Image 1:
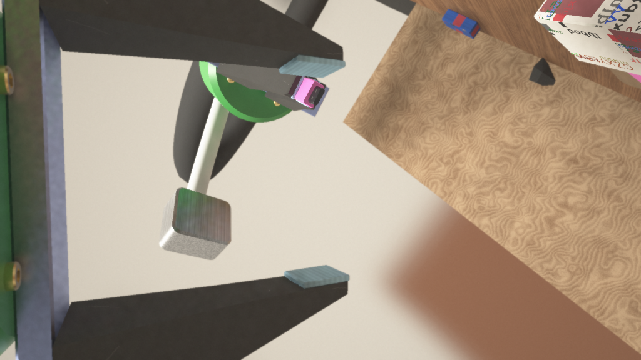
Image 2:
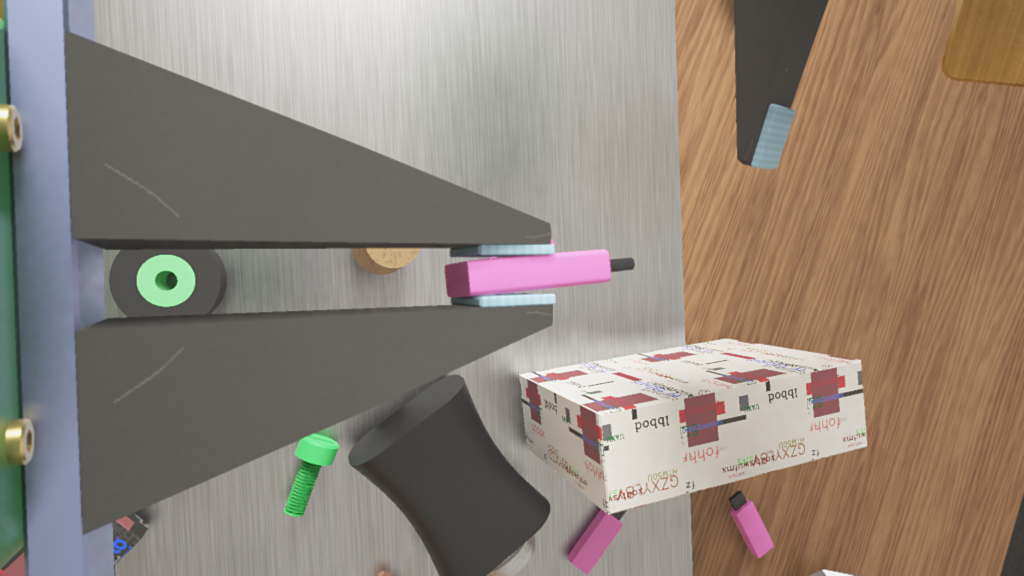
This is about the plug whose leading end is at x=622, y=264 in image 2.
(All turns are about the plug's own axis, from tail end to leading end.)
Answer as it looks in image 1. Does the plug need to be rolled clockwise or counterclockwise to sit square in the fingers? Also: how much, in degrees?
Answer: 2° counterclockwise

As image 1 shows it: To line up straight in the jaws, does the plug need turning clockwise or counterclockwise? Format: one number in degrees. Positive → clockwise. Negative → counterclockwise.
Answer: -2
